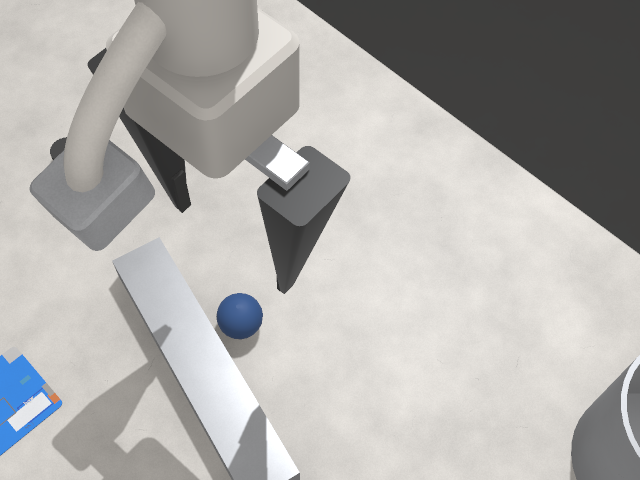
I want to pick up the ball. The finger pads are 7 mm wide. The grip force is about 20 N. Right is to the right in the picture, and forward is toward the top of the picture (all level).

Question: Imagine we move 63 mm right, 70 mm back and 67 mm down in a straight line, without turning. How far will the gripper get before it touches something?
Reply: All the way
